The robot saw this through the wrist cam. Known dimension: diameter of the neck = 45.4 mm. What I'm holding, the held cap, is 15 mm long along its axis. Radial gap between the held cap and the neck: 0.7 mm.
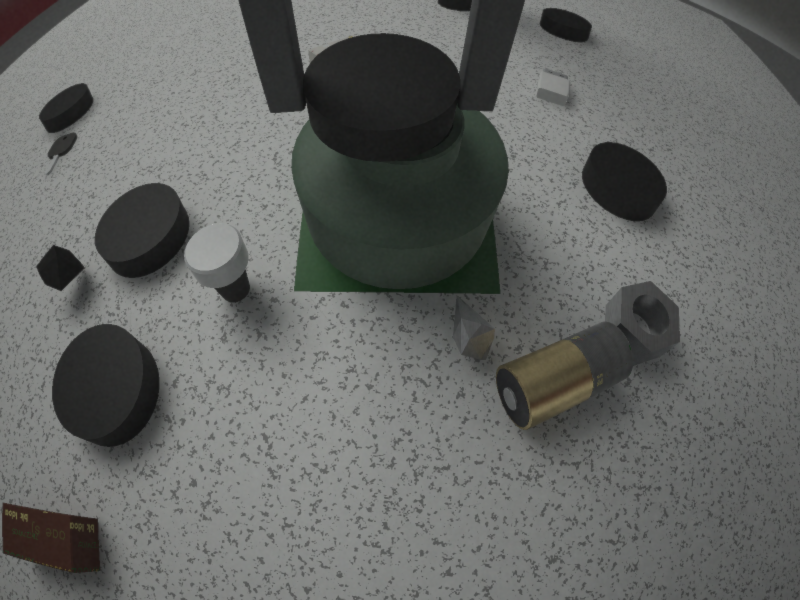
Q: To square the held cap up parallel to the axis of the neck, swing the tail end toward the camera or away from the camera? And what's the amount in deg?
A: 0°

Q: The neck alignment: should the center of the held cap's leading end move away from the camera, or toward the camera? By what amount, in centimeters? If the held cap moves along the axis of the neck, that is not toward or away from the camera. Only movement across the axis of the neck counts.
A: 0.0 cm
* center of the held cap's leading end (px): (381, 107)
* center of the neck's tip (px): (402, 115)
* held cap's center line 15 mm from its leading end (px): (381, 75)
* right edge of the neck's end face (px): (462, 118)
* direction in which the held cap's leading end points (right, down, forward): [-0.03, 0.34, 0.94]
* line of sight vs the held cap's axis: 46°
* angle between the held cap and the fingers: 0°
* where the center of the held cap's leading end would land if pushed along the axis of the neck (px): (381, 115)
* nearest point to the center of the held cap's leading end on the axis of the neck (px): (403, 107)
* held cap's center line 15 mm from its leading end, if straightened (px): (381, 75)
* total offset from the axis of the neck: 0.8 cm
